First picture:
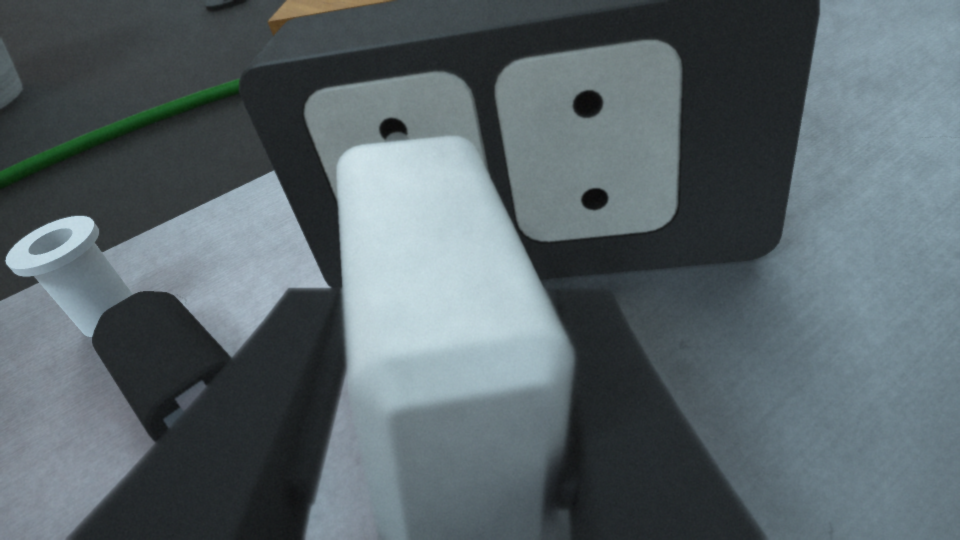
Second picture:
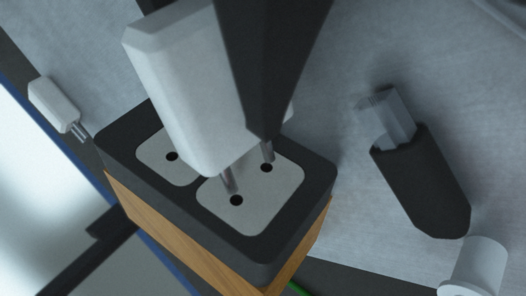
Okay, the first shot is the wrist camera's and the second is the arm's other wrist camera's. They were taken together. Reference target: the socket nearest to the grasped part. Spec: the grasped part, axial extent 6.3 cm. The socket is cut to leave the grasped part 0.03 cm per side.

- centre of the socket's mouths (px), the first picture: (407, 177)
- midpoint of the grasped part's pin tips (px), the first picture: (402, 193)
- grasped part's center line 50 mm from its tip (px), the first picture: (451, 406)
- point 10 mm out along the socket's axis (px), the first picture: (398, 208)
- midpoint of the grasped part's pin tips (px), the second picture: (252, 175)
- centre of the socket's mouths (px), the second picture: (252, 183)
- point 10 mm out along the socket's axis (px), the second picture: (252, 167)
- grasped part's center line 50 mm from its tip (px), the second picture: (210, 51)
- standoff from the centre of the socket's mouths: 5.5 mm
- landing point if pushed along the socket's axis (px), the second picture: (251, 183)
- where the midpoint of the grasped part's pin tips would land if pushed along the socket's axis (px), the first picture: (407, 176)
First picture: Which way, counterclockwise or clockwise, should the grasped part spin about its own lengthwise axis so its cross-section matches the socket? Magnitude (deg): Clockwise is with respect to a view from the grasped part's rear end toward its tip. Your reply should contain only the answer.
counterclockwise, 10°
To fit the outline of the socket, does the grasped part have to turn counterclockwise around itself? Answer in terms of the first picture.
yes
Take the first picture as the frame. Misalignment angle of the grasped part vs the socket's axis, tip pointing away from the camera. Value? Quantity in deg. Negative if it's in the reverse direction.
+10
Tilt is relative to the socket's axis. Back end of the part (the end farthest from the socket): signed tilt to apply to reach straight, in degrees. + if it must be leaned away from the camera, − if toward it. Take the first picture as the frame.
10°
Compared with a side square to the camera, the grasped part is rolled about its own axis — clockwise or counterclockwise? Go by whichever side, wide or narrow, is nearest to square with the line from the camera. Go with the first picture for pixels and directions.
clockwise
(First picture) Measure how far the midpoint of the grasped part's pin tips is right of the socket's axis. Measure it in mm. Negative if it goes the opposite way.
-0.1
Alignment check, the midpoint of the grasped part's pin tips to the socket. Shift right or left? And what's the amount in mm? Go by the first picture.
right, 0.1 mm
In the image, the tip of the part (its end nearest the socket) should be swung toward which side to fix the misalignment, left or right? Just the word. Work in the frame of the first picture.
right
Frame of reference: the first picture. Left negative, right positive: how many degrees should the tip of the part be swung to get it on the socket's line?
13°
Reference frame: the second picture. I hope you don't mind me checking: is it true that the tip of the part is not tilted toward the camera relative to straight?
No
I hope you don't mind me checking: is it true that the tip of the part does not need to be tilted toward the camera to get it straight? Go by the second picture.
Yes
